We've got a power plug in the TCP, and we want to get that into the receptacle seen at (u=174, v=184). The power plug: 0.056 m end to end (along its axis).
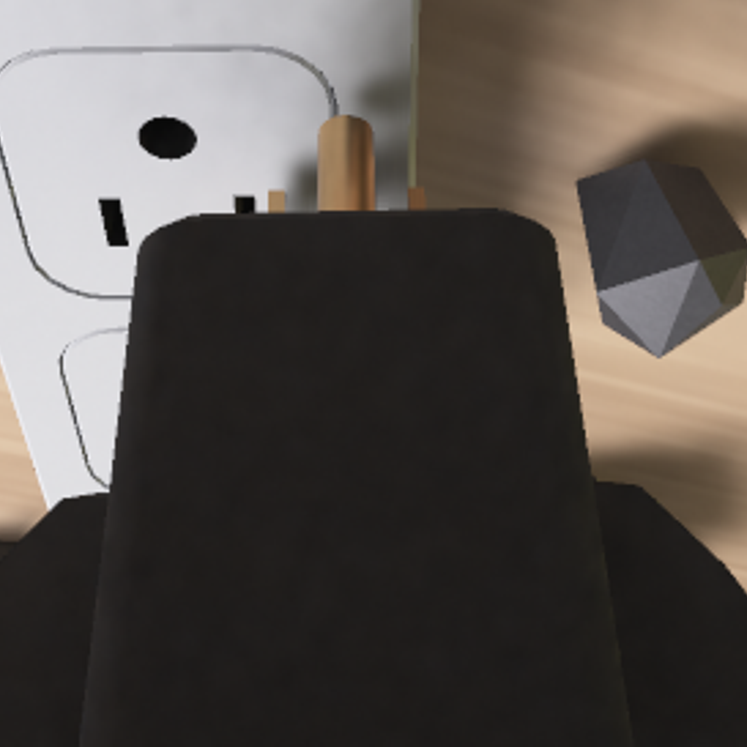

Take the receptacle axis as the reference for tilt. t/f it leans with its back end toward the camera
false
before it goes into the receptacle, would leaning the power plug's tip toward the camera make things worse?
yes
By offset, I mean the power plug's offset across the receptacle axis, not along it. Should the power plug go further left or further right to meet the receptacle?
left
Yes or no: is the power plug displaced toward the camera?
Yes
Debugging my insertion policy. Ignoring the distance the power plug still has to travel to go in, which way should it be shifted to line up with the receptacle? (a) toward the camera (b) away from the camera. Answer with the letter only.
b
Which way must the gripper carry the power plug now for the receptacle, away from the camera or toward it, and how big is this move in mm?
Away from the camera, 5.2 mm.
